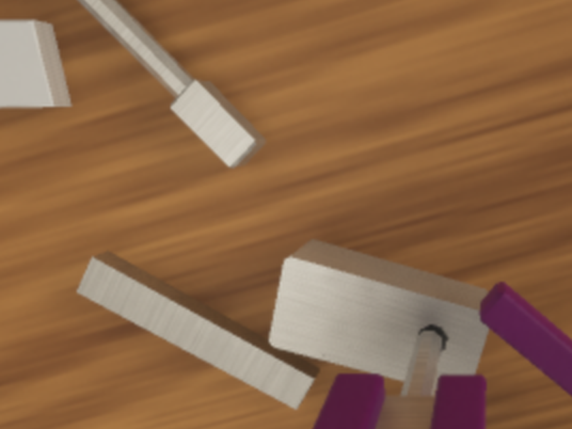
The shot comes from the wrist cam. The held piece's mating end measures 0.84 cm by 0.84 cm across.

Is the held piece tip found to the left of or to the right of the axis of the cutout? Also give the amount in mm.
Left, 1 mm
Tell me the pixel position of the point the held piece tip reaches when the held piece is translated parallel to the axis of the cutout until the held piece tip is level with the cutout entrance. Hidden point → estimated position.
(429, 340)
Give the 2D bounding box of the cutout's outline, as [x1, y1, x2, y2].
[417, 325, 447, 353]
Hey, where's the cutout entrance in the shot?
(432, 339)
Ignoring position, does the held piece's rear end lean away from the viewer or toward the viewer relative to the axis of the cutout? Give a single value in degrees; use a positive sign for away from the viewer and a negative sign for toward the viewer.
0
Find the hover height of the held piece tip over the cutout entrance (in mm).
2 mm
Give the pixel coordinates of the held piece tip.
(429, 342)
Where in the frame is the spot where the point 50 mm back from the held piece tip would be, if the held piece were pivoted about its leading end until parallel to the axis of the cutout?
(418, 402)
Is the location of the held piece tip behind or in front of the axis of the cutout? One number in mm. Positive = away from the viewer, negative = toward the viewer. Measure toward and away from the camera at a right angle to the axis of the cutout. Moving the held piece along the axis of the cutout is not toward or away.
0
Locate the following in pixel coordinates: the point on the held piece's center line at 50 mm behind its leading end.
(416, 401)
